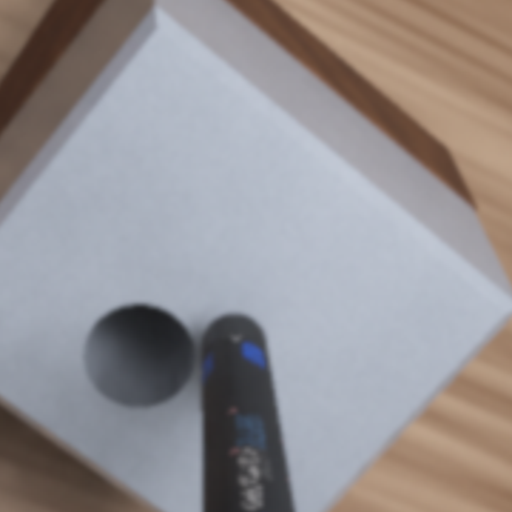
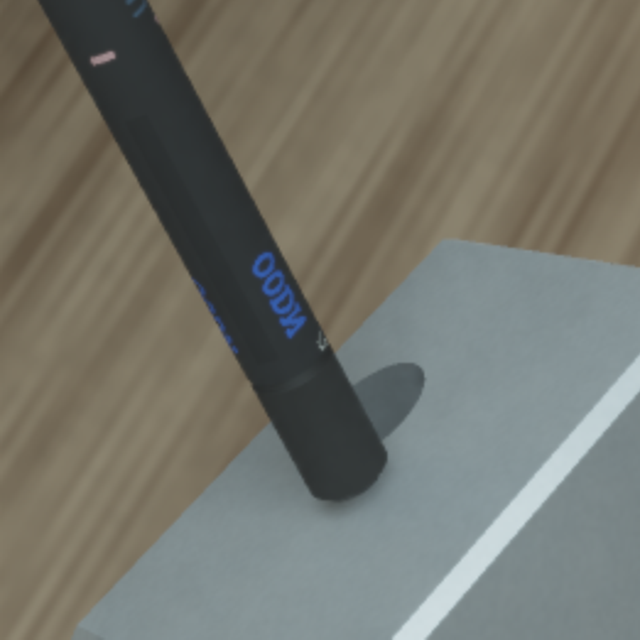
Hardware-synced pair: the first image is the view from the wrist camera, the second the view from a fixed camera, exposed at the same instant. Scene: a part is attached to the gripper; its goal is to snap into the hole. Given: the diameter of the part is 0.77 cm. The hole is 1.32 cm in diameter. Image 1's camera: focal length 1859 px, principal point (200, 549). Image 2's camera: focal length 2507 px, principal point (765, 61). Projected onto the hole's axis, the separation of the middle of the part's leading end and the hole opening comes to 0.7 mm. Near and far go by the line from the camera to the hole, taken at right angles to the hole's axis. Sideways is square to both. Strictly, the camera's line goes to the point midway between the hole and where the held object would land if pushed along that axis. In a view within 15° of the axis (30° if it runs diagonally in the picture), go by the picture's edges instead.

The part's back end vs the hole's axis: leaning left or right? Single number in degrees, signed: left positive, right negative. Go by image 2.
-10.0
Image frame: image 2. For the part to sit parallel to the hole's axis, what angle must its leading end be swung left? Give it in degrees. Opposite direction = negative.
-10.0
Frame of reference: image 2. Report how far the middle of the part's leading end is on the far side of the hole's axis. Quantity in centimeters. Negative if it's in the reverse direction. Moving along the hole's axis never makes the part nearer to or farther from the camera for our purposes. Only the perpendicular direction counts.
-1.01
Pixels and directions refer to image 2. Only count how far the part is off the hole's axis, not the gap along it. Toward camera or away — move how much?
10.1 mm away from the camera.
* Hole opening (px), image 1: (139, 356)
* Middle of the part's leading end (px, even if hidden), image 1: (234, 343)
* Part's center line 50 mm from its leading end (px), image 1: (243, 456)
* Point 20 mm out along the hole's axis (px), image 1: (139, 429)
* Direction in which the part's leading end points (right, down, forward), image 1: [0.00, -0.31, 0.95]
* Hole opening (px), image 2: (366, 412)
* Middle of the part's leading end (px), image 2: (352, 479)
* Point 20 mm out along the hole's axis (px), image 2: (240, 261)
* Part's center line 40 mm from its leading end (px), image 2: (156, 117)
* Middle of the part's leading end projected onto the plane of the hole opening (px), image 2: (357, 484)
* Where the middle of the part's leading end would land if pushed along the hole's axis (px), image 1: (233, 341)
